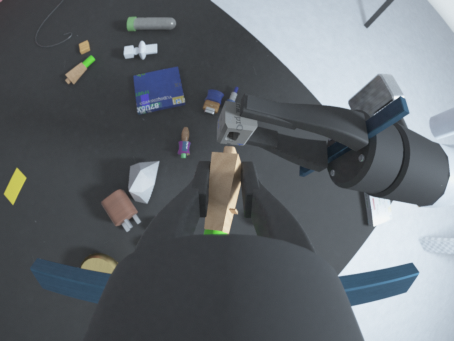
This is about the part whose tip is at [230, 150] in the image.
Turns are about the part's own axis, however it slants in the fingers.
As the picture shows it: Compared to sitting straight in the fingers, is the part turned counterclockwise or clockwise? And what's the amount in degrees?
counterclockwise, 11 deg
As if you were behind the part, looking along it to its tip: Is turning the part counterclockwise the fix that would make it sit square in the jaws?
no
